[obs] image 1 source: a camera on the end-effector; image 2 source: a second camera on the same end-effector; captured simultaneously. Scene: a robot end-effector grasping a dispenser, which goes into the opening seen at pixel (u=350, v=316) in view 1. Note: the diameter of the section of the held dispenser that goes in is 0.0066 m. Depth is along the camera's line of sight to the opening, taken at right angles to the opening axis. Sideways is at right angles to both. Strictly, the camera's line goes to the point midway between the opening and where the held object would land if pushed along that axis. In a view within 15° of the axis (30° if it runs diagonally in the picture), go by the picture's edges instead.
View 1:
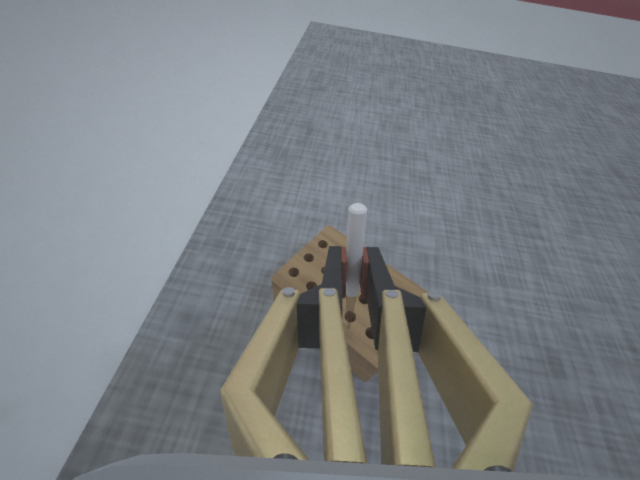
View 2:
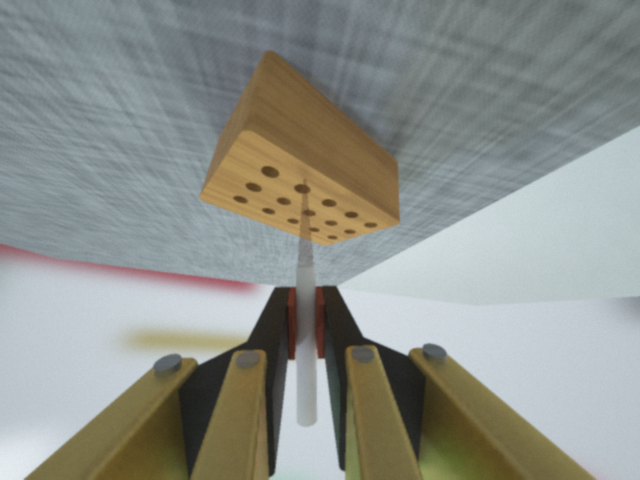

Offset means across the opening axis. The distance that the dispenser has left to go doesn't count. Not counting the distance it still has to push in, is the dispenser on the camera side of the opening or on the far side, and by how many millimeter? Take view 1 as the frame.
On the camera side, 7.8 mm.

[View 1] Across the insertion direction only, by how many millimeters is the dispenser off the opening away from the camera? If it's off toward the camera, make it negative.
-7.8 mm

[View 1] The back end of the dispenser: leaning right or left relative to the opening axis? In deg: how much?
left, 12°

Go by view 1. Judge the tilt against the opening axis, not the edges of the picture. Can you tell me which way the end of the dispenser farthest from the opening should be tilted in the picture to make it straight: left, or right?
Right

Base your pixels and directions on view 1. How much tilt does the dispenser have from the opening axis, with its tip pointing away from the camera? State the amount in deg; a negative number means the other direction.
-8

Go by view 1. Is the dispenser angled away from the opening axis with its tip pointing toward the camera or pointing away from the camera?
toward
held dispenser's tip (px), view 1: [348, 328]
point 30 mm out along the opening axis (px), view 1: [359, 297]
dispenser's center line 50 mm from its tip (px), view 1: [352, 277]
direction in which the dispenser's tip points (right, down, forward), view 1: [0.02, 0.75, 0.66]
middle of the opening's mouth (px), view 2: [302, 189]
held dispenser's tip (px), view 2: [304, 179]
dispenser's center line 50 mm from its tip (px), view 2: [305, 298]
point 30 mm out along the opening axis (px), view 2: [293, 249]
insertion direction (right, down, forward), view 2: [0.10, -0.93, 0.35]
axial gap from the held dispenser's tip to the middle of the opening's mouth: 0.3 mm
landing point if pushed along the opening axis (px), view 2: [304, 179]
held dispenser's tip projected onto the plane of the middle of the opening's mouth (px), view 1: [348, 328]

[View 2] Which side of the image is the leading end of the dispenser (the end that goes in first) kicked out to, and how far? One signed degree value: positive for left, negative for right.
8°
